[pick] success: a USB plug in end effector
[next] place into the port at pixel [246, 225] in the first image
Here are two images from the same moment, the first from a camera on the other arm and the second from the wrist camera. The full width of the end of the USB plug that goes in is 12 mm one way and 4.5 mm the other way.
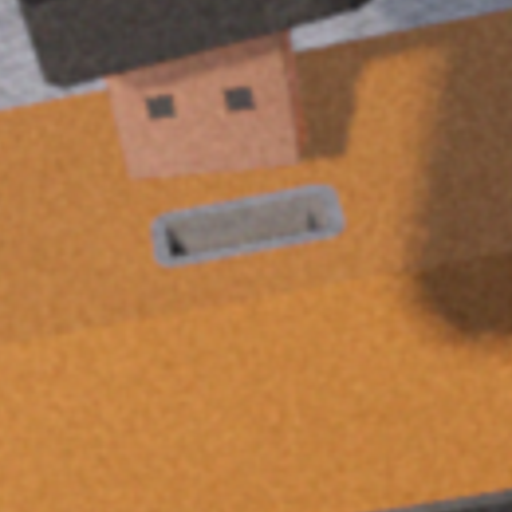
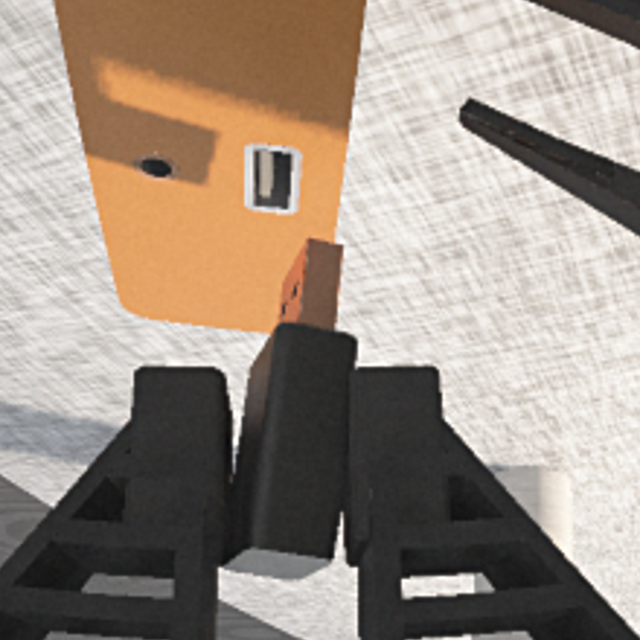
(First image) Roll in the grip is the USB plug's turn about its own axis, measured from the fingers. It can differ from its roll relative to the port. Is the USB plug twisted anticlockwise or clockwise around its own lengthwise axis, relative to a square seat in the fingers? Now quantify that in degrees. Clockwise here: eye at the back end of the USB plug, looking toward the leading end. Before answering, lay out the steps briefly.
Across its leading end, its midline runs from [133, 163] to [304, 148]
Square in the fingers, that would run from [132, 175] to [303, 136]
So it's rolled about 14° clockwise
So: Clockwise, 14°
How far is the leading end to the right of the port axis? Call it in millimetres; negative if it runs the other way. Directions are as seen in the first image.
-1.2
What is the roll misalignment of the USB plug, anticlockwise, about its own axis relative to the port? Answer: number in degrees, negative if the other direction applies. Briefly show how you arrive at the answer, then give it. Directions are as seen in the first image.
Across its leading end, its midline runs from [133, 163] to [304, 148]
Matched to the port, that would run from [132, 174] to [303, 137]
So it's rolled about 13° clockwise
So: -13
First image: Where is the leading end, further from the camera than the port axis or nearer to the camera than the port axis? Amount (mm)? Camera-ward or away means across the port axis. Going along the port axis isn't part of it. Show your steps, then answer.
The first image: leading end at [217, 156], port at [246, 225]
The second image: leading end at [312, 263], port at [272, 180]
Let g be the gap along the axis, d the offset away from the first image's camera, and s the offset to the right in the first image
s ≈ -1.2 mm
In the first image it looks 5.0 mm out along the axis: 0.81 g + 0.59 d = 5.0
In the second image it looks 6.2 mm across the axis (right is positive): -1.0 d - 0.03 s = 6.2
Solving: g = 10.7 mm, d = -6.2 mm
So: Nearer, 6.2 mm
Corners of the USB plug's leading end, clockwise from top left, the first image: [138, 146], [306, 130], [302, 167], [128, 182]
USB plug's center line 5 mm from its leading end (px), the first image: [205, 94]
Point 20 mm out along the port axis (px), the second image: [253, 319]
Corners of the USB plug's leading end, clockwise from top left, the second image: [307, 235], [345, 243], [316, 288], [282, 280]
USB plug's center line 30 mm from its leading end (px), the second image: [283, 502]
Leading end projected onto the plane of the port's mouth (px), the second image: [319, 191]
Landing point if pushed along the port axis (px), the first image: [238, 277]
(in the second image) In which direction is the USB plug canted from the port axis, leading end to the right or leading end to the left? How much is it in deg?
Right, 1°
